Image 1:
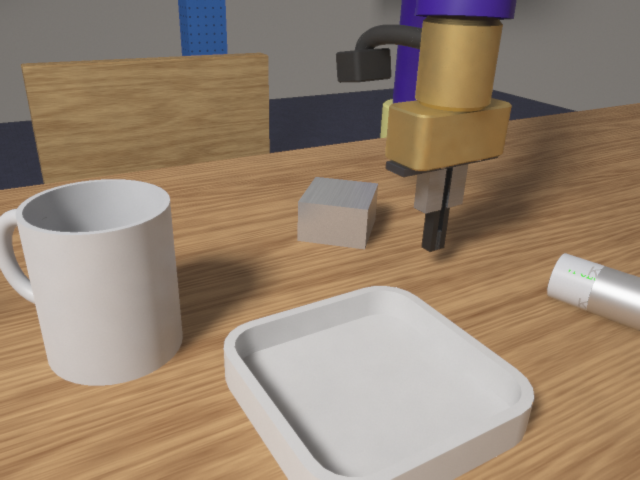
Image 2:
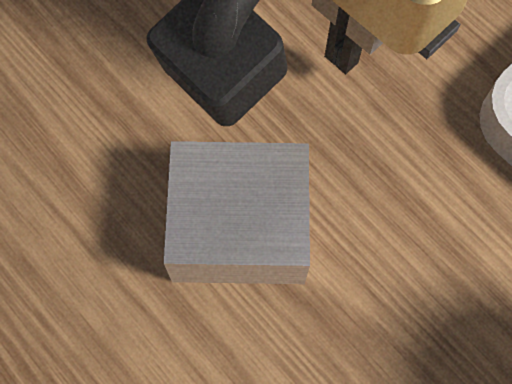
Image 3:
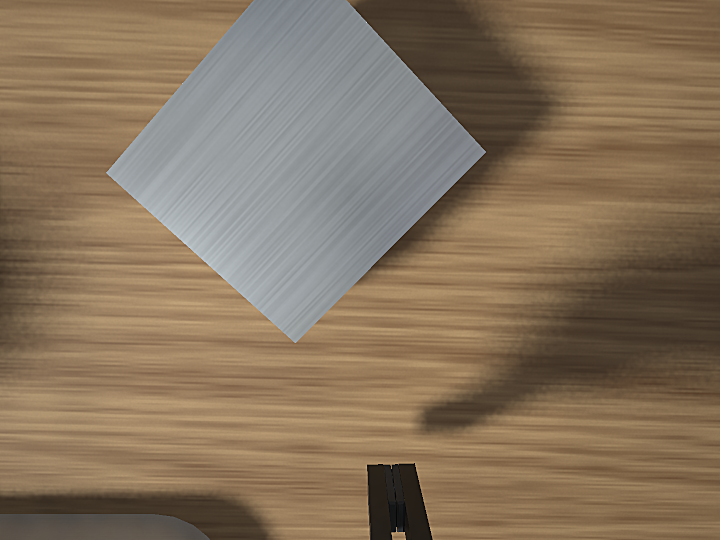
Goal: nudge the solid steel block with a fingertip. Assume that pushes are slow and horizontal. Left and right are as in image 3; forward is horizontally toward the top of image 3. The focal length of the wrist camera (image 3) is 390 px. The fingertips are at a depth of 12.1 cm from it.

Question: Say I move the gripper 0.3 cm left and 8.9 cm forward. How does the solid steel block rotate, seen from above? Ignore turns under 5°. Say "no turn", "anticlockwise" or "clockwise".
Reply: anticlockwise

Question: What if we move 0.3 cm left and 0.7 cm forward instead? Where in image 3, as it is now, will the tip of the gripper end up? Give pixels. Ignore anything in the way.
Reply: [382, 457]
